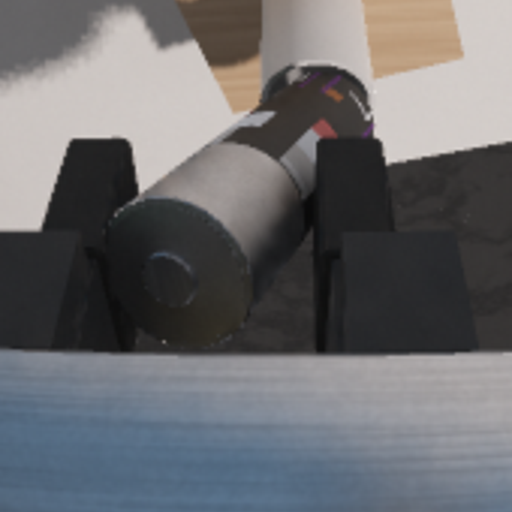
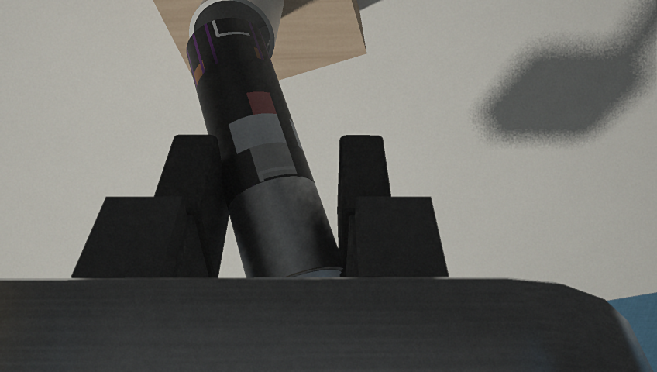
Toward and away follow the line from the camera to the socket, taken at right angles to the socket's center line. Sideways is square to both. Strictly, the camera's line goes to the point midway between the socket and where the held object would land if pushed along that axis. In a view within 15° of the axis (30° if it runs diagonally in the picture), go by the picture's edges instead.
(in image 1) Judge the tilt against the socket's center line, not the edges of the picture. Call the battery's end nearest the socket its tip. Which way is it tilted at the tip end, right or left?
right

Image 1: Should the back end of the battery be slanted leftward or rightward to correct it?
It should be slanted rightward.

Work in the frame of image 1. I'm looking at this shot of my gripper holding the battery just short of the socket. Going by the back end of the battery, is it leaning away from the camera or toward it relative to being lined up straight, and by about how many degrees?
Toward the camera, 28°

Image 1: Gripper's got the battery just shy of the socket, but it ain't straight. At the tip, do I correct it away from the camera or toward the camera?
Toward

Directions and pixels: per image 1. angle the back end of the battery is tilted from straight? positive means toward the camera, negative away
+28°

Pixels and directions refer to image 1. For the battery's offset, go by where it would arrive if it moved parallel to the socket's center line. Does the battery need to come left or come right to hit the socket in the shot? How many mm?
Left, 1.0 mm
